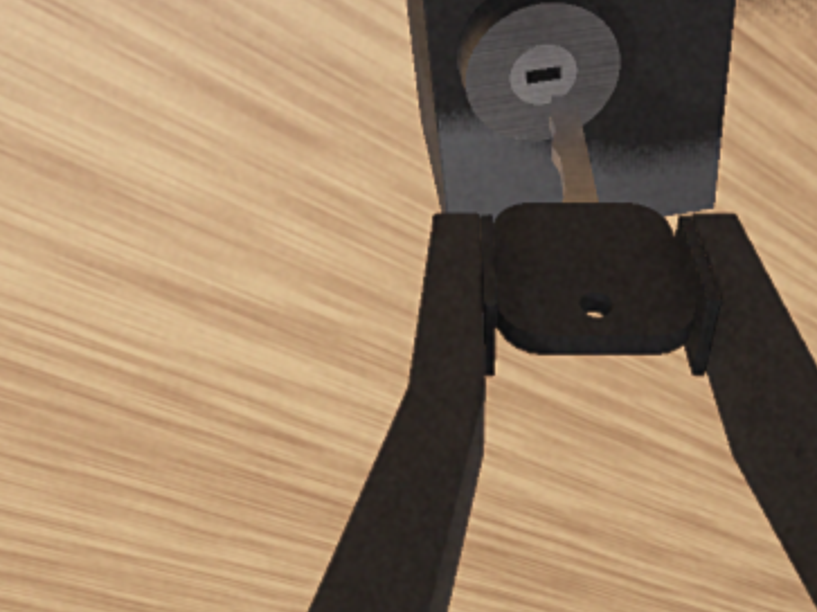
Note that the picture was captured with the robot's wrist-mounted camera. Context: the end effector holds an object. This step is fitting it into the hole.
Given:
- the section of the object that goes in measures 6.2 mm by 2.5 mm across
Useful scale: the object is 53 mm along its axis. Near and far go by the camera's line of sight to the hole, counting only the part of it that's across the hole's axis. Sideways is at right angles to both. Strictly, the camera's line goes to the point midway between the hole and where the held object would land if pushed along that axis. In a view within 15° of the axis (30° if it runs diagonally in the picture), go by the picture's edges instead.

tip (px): x=556, y=102
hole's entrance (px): x=543, y=75
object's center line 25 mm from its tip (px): x=573, y=196
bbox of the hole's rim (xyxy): [525, 65, 561, 84]
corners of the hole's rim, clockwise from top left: x=525, y=71, x=561, y=65, x=561, y=79, x=526, y=84
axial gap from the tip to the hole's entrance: 9.1 mm
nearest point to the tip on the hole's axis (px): x=556, y=101
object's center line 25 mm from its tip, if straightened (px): x=600, y=193
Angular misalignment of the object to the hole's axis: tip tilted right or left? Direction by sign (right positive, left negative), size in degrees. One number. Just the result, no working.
9
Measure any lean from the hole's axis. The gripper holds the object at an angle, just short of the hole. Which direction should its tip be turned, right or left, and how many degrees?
Left, 9 degrees
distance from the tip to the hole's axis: 0.1 mm
